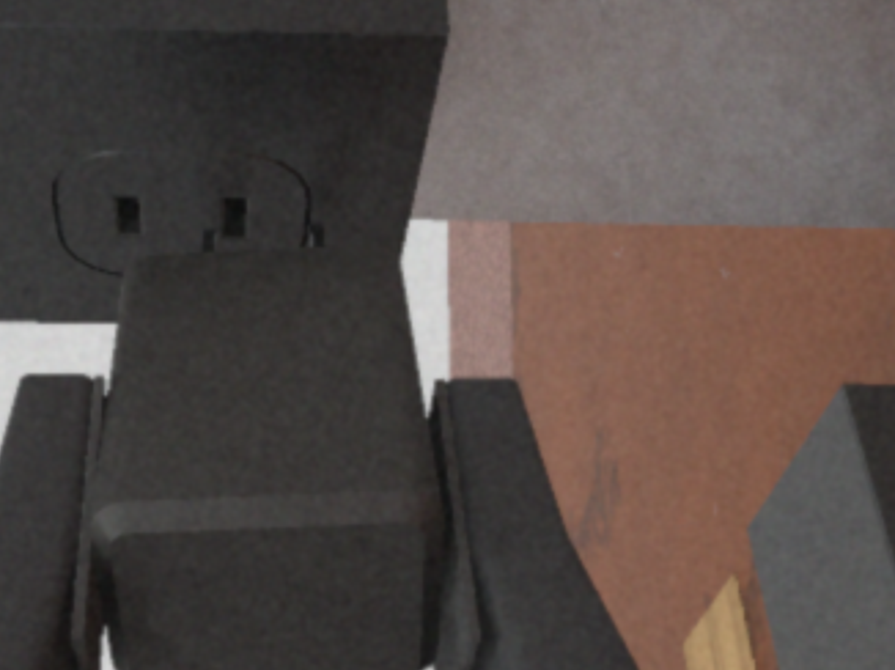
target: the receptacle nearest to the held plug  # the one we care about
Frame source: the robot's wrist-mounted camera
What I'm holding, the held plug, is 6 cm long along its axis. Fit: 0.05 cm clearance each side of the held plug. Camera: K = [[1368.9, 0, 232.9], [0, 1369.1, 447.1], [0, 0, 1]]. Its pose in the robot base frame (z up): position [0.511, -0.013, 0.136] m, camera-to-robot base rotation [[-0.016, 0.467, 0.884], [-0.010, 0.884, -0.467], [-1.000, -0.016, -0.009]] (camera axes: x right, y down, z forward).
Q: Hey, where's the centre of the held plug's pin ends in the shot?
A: (264, 248)
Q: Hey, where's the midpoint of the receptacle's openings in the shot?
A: (182, 218)
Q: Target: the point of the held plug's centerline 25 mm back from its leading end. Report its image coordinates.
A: (266, 369)
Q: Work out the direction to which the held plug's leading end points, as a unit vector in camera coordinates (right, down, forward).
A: [0.01, -0.63, 0.78]
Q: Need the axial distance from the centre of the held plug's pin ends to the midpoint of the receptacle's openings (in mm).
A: 2.5 mm
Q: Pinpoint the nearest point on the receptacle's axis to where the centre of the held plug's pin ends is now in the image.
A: (181, 235)
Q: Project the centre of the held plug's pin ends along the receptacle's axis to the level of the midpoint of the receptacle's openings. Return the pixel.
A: (264, 230)
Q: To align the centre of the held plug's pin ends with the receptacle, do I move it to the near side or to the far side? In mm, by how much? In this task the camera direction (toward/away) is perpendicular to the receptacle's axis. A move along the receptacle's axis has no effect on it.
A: Near side, 2.1 mm
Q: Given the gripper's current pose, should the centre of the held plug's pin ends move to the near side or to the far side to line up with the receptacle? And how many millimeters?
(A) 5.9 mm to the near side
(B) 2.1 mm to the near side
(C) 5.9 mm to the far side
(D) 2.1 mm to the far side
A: B
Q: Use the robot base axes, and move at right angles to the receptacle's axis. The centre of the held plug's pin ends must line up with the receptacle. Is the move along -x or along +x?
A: -x
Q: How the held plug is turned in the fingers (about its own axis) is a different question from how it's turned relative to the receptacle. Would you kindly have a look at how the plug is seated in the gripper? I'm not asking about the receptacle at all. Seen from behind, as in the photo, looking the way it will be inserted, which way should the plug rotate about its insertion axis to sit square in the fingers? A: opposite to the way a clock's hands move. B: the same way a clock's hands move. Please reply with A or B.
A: B
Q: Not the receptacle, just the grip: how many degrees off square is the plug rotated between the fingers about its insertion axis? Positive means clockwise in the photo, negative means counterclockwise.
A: -4°
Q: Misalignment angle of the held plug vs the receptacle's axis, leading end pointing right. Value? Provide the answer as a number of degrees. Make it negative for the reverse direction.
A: 0
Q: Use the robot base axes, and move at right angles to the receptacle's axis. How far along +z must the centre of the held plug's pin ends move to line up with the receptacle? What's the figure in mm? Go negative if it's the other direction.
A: 9.9
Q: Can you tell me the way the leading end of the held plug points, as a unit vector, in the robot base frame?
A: [0.39, -0.92, -0.01]
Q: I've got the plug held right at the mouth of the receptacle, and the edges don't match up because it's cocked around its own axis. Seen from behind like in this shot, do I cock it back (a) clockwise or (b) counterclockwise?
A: a
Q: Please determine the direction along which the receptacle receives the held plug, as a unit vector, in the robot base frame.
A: [0.00, -1.00, 0.00]
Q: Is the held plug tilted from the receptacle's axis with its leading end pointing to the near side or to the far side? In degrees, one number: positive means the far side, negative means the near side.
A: 23
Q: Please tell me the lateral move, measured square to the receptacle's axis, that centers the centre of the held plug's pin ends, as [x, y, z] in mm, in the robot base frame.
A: [-2.1, 0.0, 9.9]
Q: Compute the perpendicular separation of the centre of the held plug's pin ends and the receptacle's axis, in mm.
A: 10.1 mm
